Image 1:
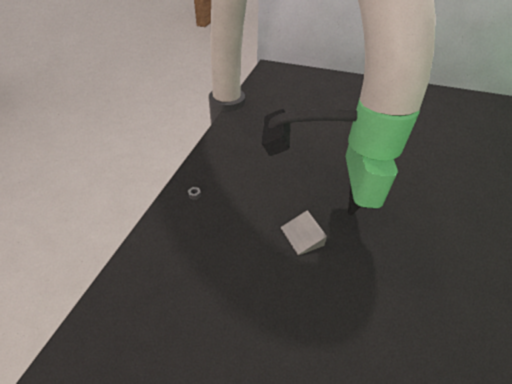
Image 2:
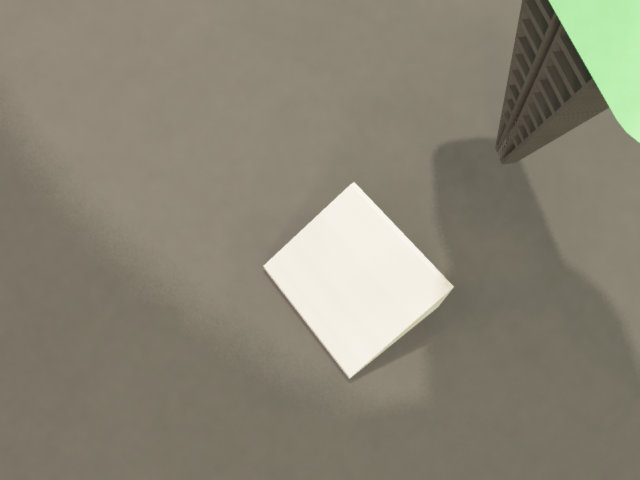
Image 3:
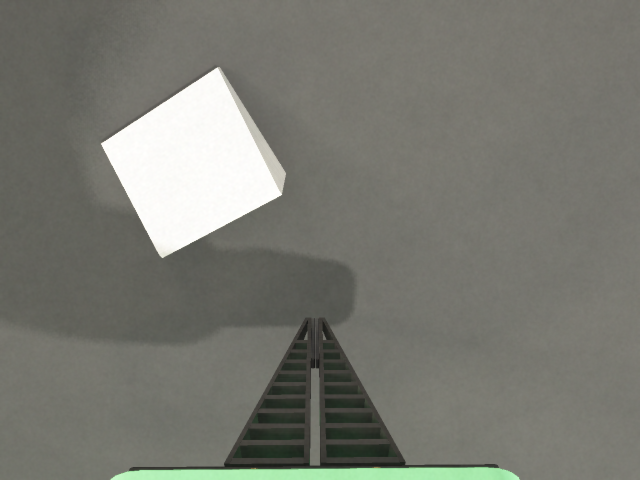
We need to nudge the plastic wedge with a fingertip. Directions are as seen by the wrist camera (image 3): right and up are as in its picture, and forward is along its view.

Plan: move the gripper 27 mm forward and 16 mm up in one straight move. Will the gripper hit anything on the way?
Yes.

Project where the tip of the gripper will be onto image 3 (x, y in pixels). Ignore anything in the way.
(315, 282)
